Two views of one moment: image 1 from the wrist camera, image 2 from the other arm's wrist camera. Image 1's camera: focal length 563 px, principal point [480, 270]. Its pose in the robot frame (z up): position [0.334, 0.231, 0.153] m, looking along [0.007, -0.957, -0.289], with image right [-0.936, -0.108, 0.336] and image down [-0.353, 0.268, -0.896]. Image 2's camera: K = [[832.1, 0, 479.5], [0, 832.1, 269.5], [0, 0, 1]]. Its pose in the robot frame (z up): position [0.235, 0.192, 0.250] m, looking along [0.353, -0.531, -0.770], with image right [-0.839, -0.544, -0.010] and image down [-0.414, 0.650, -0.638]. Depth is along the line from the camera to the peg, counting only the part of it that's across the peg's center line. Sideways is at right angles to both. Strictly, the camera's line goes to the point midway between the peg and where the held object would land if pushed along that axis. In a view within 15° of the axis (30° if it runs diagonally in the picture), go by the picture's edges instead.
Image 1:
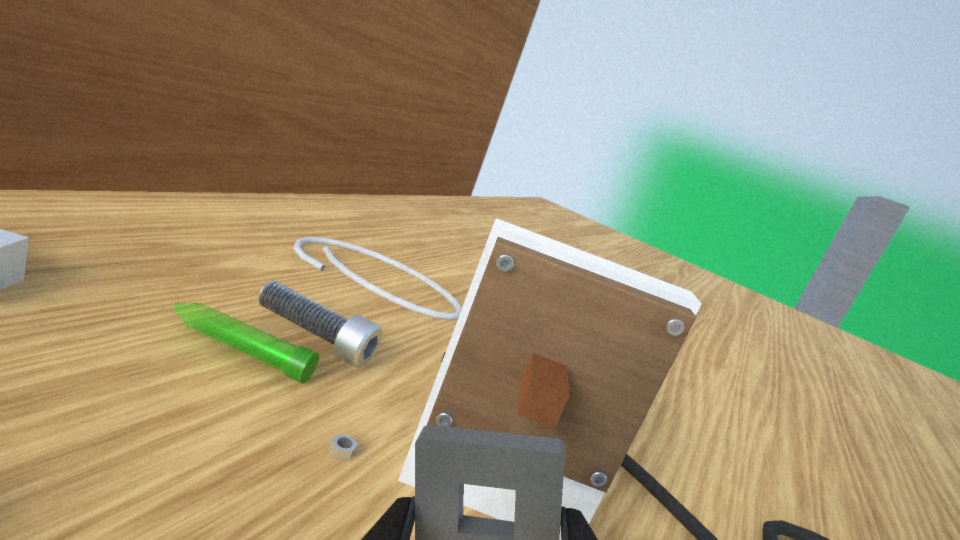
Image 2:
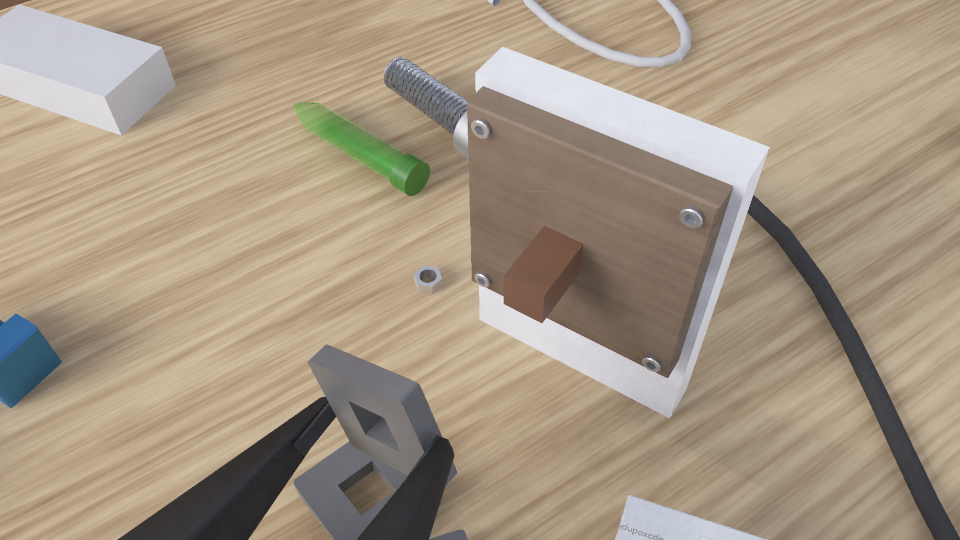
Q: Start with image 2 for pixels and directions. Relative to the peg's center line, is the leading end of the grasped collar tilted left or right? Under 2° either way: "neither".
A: Right
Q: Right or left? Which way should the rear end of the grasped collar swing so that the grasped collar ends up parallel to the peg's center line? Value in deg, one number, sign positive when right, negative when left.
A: 4.1
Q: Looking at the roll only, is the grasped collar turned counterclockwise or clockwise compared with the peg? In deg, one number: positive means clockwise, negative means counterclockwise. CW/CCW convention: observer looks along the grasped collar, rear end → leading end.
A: -18.6
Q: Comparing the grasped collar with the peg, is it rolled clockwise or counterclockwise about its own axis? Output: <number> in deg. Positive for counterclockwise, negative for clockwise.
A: 18.6
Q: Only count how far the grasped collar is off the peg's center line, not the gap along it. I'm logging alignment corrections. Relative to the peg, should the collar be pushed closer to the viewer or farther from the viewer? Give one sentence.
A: It should be pushed closer to the viewer.
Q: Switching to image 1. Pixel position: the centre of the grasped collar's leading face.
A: [490, 494]
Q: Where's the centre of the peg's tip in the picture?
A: [543, 405]
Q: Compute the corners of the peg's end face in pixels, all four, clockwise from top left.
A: [531, 381], [569, 395], [554, 428], [517, 414]
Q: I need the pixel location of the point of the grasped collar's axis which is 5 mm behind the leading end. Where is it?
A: [487, 507]
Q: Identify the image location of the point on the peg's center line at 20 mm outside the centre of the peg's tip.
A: [543, 440]
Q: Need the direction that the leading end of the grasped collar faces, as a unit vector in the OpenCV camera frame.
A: [0.16, -0.22, 0.96]
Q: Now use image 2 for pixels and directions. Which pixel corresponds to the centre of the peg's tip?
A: [523, 299]
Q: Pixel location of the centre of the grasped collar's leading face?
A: [391, 408]
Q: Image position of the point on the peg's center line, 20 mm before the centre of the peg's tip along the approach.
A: [483, 351]
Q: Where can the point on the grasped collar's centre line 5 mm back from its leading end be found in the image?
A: [378, 422]
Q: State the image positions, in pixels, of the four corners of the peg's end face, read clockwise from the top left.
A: [503, 275], [544, 295], [542, 323], [503, 303]
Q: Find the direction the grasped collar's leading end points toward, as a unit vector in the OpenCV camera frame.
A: [0.60, -0.60, 0.53]
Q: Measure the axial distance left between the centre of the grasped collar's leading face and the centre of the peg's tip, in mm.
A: 44.4 mm
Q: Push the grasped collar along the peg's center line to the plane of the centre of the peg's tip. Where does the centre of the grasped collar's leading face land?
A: [486, 291]
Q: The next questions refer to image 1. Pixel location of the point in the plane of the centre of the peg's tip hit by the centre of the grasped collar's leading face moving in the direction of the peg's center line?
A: [503, 403]
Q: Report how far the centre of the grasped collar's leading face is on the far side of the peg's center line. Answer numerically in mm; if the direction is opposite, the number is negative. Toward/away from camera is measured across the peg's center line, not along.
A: 0.7
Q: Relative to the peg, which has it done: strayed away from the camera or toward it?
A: away
